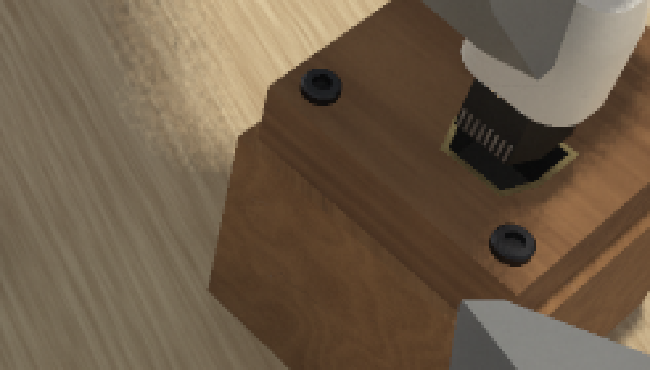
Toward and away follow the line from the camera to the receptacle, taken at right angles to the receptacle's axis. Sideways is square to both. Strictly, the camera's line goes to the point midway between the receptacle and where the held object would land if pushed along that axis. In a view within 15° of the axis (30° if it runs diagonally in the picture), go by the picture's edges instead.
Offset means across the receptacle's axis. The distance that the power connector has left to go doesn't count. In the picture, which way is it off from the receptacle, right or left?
left
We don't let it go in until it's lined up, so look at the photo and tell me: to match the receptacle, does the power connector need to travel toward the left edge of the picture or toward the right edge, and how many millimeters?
Toward the right edge, 0.6 mm
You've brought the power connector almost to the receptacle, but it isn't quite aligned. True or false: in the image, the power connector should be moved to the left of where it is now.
False
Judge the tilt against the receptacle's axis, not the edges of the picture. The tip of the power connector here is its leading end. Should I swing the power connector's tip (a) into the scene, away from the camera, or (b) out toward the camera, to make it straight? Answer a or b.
a
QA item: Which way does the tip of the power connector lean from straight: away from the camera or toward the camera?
The tip leans 6° toward the camera.
